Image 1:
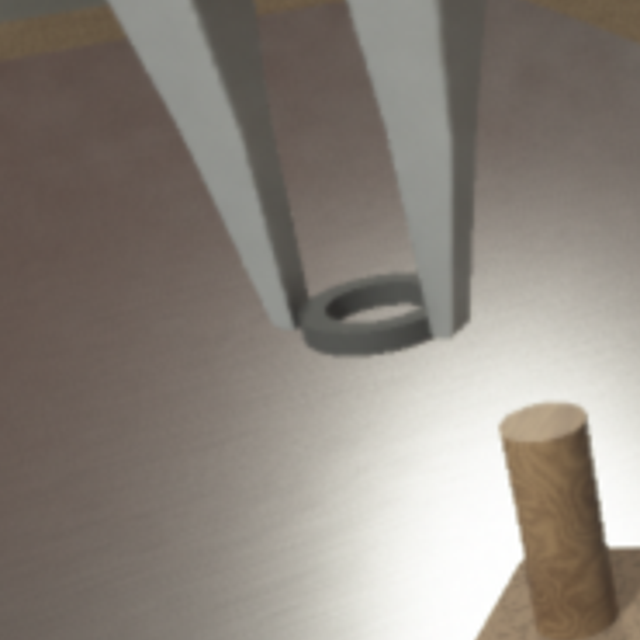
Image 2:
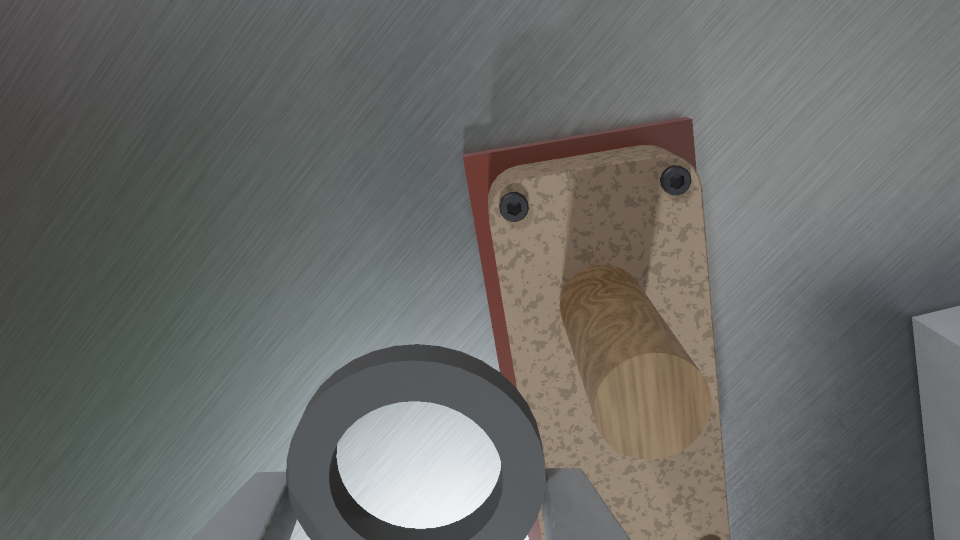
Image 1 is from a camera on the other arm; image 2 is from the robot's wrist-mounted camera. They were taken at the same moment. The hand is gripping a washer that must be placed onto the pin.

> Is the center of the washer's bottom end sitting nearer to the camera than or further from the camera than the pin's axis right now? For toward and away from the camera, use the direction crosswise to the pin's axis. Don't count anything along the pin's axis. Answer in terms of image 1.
further
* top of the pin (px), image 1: [542, 421]
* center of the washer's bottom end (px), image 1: [383, 325]
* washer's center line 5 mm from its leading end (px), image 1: [378, 302]
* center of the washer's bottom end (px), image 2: [419, 457]
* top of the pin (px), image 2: [652, 407]
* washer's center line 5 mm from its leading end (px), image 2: [416, 479]
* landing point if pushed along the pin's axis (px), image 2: [428, 393]
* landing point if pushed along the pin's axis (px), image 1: [400, 405]
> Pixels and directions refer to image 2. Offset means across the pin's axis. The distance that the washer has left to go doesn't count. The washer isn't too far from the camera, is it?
No, it isn't.
